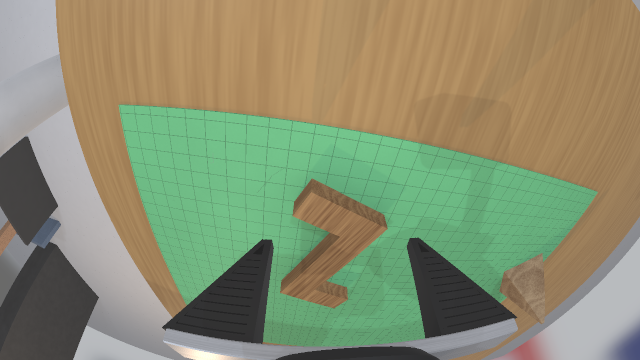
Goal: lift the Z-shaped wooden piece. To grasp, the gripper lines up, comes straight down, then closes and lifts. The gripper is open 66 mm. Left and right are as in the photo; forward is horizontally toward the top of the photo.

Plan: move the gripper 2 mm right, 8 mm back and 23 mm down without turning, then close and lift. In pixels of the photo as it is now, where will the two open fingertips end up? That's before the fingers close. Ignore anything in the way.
(282, 222) and (398, 221)

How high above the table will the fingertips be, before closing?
6 mm

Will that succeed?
Yes.

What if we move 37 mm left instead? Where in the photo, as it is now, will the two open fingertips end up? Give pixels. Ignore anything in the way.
(203, 240) and (334, 244)

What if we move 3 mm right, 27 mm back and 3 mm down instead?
(285, 270) and (401, 268)

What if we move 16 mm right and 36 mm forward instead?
(303, 184) and (460, 184)

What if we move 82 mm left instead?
(137, 233) and (241, 242)

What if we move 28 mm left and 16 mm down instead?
(227, 218) and (350, 220)

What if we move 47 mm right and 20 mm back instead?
(364, 267) and (471, 258)
